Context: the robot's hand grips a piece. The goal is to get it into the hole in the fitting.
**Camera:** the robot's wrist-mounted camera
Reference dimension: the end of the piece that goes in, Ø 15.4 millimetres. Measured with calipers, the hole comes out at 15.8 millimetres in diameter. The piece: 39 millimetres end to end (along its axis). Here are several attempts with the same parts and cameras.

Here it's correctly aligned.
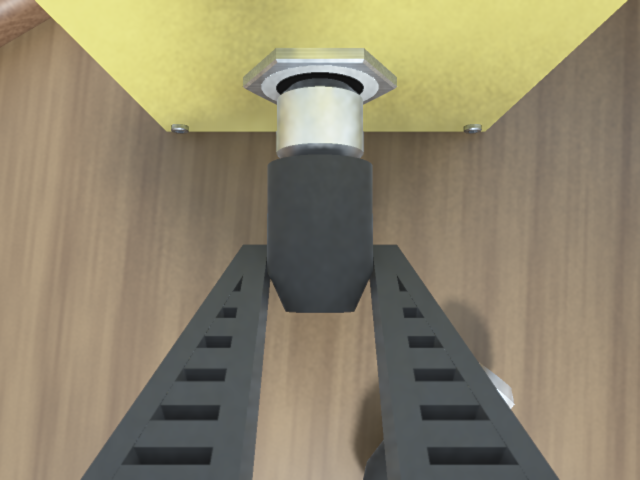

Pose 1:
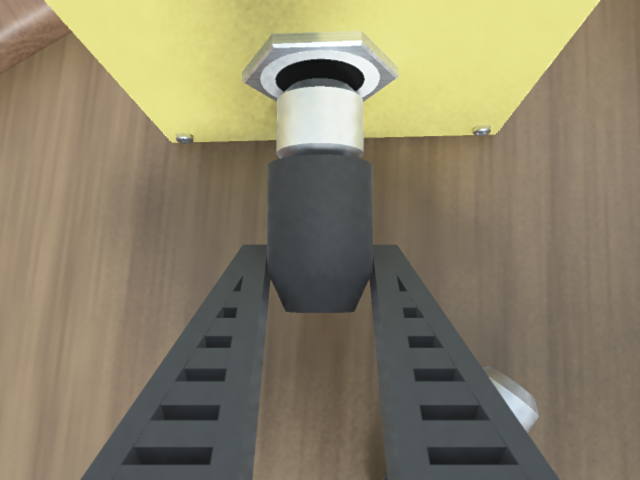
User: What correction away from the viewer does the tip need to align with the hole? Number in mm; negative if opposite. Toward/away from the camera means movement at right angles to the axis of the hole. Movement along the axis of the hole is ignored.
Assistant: -2
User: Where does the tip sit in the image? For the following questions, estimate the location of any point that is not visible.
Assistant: (320, 89)

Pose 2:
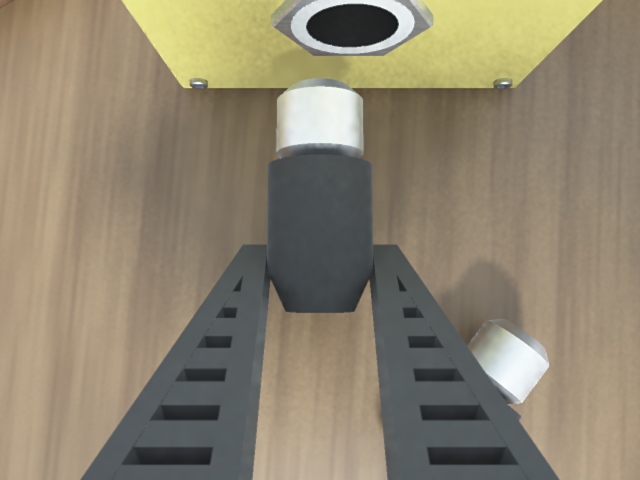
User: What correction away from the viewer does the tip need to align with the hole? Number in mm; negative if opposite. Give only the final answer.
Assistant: -5
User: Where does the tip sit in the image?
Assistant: (319, 89)

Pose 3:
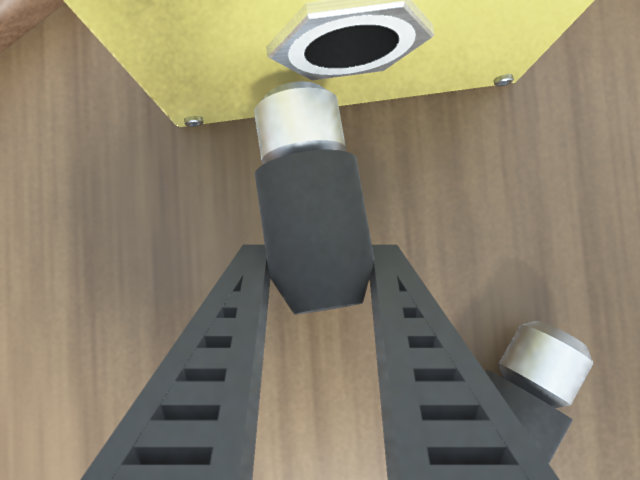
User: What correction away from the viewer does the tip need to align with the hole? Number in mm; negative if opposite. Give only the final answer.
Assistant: -10
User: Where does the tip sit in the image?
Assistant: (294, 95)

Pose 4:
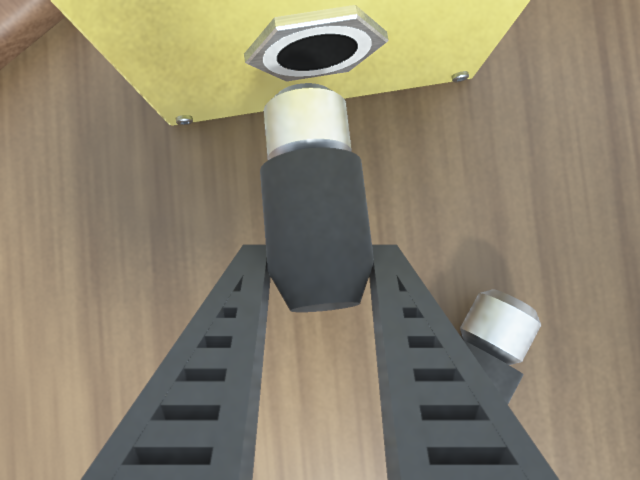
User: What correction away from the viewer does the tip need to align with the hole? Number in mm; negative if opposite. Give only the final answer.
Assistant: 1
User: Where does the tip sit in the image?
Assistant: (303, 98)

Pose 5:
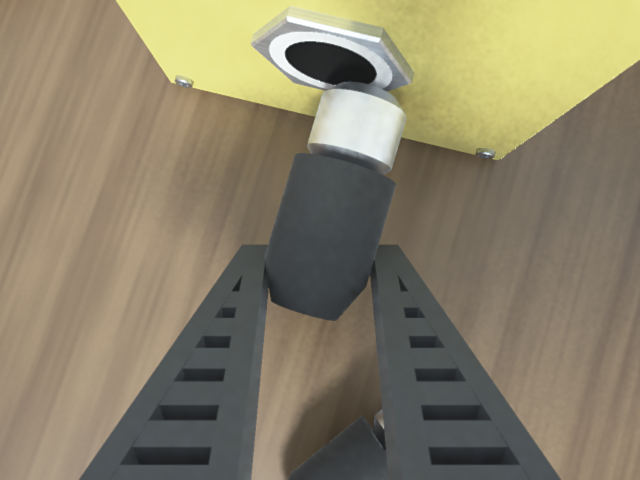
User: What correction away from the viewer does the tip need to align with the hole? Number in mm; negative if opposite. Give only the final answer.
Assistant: -5
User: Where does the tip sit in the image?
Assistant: (367, 94)

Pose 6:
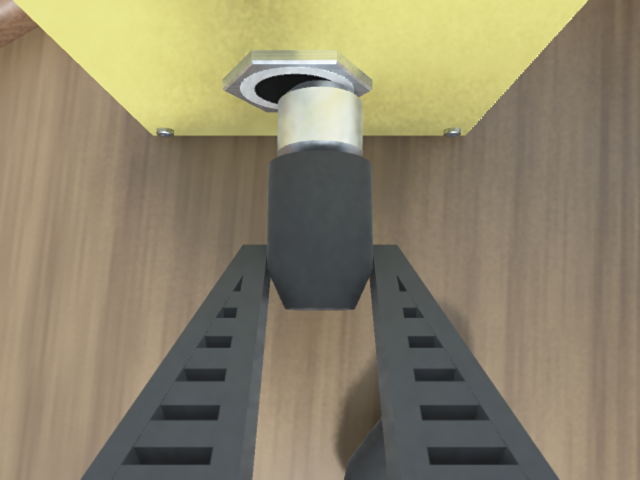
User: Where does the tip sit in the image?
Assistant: (320, 93)
